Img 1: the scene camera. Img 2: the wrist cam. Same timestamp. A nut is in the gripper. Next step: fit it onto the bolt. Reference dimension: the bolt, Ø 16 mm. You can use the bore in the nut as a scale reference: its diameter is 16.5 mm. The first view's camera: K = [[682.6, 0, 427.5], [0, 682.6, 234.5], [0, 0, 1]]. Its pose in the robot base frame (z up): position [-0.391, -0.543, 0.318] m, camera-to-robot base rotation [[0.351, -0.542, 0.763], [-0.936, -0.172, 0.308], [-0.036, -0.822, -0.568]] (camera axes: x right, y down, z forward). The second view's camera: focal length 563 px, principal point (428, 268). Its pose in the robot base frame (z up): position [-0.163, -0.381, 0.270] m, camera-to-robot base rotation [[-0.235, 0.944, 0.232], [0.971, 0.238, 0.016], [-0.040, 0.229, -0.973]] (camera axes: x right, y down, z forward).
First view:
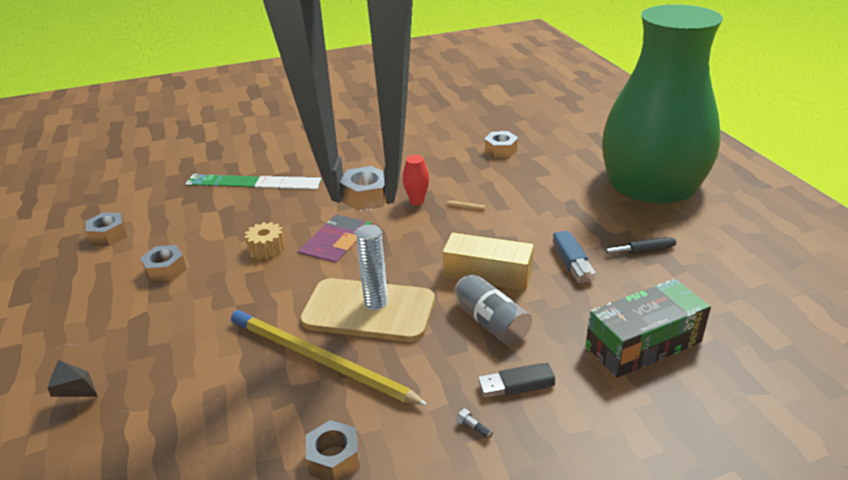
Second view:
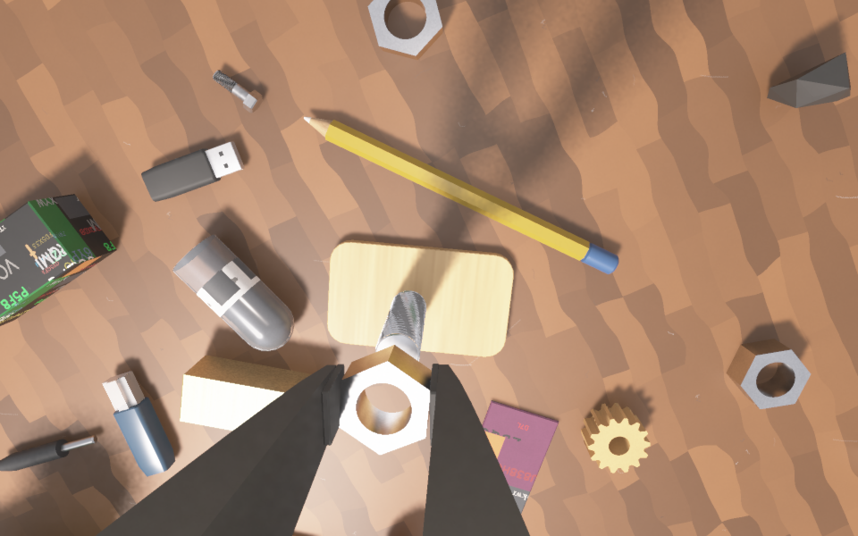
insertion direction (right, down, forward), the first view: [0.04, 0.82, 0.57]
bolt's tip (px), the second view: (397, 354)
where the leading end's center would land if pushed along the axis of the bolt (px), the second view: (397, 360)

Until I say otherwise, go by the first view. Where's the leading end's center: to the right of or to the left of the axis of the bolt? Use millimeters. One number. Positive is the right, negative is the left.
0
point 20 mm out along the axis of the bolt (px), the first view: (365, 203)
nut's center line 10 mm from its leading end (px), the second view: (385, 403)

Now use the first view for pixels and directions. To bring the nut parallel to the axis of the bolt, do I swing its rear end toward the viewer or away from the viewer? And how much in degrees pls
1 degree away
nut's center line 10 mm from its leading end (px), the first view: (364, 183)
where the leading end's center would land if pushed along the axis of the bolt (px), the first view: (368, 229)
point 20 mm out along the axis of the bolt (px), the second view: (391, 379)
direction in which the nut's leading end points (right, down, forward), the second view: [0.08, -0.23, 0.97]
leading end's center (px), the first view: (365, 198)
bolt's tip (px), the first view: (368, 231)

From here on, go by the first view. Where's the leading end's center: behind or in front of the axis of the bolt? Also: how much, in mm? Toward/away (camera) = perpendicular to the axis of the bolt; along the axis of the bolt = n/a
2 mm behind
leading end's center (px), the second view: (390, 388)

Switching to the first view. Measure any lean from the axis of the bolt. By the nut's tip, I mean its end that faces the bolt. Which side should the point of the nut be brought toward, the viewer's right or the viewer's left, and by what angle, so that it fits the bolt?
The viewer's right, 2°

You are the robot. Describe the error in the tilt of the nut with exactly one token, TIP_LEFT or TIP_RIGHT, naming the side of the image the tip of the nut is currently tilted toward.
TIP_LEFT

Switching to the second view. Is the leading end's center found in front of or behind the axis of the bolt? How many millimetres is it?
2 mm behind

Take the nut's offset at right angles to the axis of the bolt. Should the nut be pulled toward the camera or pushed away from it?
pulled
